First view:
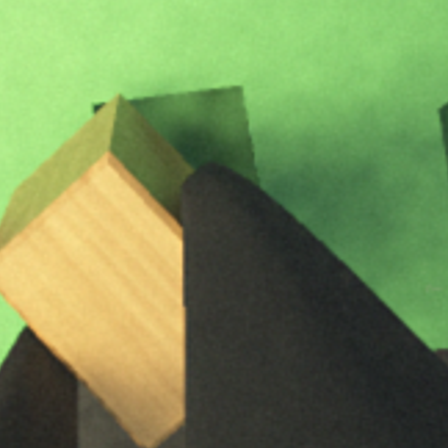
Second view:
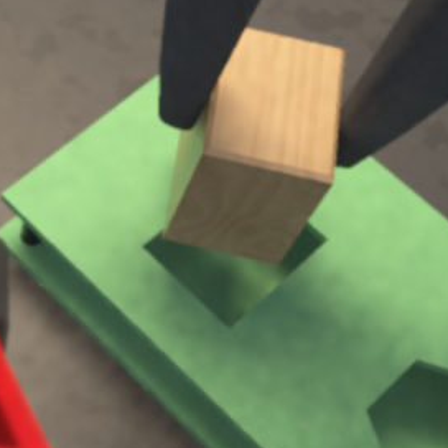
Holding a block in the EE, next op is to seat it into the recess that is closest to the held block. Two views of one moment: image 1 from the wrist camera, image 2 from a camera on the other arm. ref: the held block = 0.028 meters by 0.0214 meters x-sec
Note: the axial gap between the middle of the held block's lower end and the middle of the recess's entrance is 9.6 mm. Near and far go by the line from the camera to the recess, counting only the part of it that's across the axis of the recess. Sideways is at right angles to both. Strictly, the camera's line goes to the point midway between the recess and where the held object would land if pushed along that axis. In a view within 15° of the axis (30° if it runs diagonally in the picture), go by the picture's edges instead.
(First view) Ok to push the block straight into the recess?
No. Turn the block 35° clockwise, as seen from its tail end. Shift the block 7 mm right. Then push it straight in.
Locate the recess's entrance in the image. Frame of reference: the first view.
(182, 189)
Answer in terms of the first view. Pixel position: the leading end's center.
(134, 211)
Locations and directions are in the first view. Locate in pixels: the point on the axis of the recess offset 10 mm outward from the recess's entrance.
(183, 214)
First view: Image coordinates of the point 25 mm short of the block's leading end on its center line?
(129, 288)
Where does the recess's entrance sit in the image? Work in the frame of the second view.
(235, 243)
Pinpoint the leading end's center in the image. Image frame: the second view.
(226, 191)
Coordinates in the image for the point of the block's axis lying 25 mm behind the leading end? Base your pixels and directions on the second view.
(268, 113)
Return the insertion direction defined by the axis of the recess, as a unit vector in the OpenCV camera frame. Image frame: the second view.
[-0.05, 0.46, 0.89]
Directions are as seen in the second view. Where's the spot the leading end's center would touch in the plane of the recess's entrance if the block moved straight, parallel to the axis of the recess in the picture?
(213, 216)
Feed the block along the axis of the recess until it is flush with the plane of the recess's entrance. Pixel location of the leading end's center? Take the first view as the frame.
(136, 187)
